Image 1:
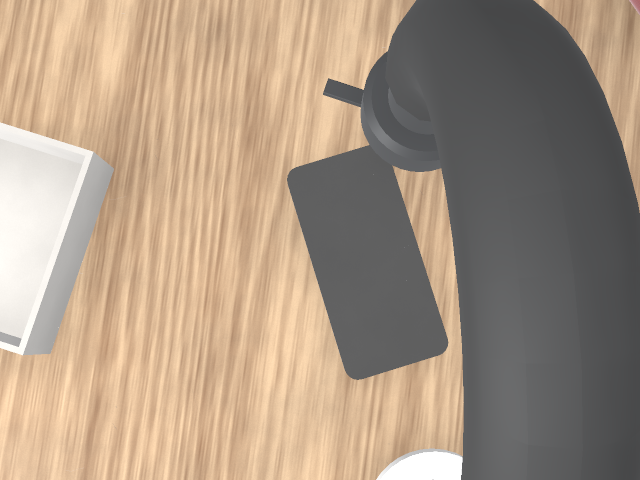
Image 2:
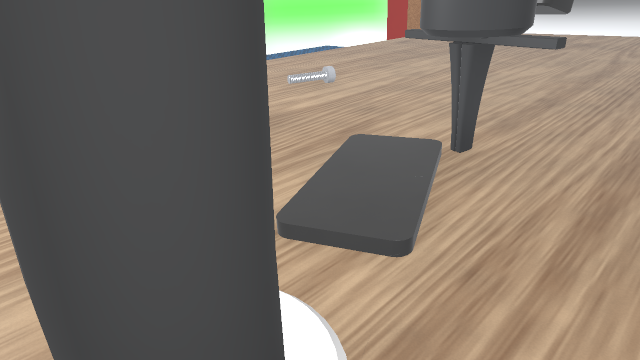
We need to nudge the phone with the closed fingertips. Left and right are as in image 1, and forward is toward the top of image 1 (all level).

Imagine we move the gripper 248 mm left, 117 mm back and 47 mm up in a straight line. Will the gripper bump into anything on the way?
Yes
